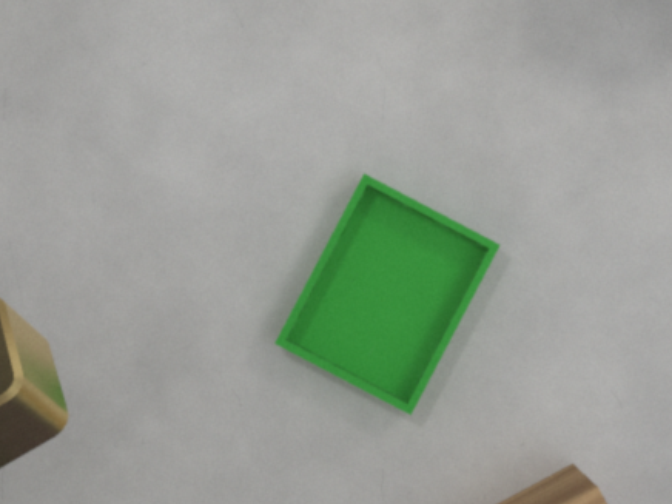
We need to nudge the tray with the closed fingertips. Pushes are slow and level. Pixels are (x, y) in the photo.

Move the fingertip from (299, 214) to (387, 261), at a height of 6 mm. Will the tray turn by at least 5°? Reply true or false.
true
